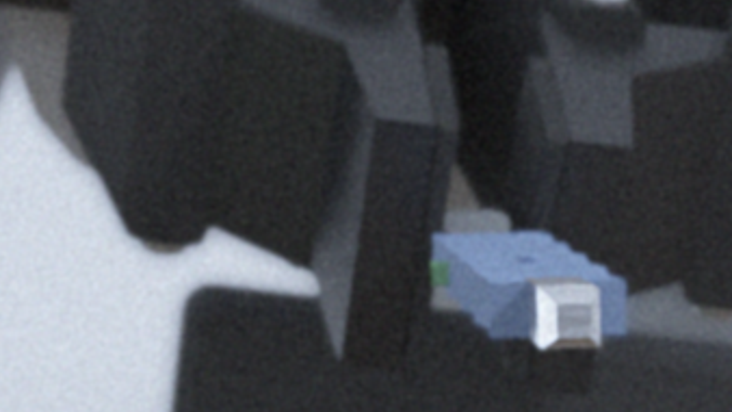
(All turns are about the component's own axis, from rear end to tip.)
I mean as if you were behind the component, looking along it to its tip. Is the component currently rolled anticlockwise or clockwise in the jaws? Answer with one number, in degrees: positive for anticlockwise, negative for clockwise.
-8
